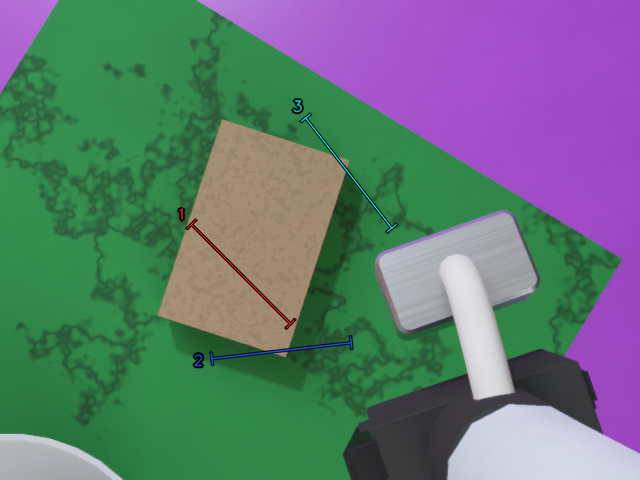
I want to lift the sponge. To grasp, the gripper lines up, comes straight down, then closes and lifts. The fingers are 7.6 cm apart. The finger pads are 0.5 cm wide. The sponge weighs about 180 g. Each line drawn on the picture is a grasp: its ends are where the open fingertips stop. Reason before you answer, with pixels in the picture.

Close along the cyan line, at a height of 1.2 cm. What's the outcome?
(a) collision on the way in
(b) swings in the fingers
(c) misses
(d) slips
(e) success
Open fingertips: (305, 118) and (391, 228)
Way in: clear.
The fingers overlap it by 1.8 cm from their tips.
They meet a corner or a slope.
That's too steep for friction to hold.
Answer: d
